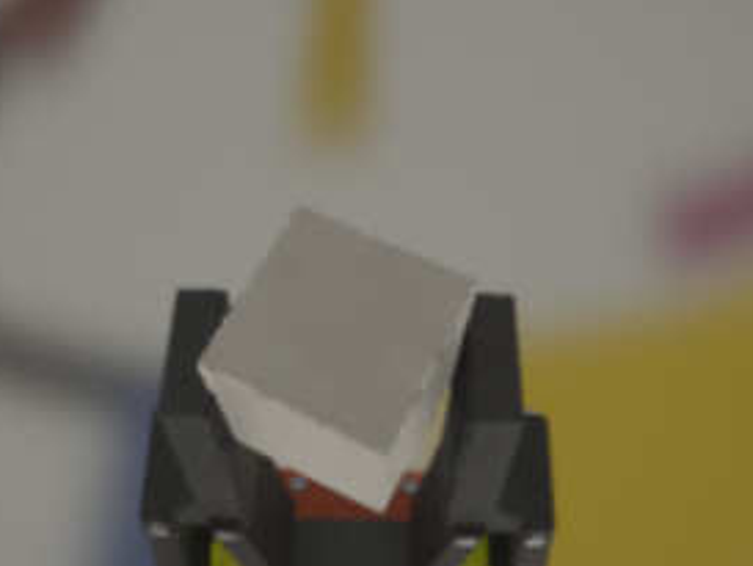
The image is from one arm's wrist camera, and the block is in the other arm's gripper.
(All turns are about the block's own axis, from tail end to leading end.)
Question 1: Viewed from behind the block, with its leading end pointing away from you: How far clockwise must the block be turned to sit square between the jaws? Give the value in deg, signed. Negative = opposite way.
26
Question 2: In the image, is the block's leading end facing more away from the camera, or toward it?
Toward
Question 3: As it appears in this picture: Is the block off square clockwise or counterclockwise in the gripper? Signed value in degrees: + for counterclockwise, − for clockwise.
-26
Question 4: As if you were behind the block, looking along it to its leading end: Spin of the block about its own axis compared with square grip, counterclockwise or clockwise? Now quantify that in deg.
26 degrees counterclockwise
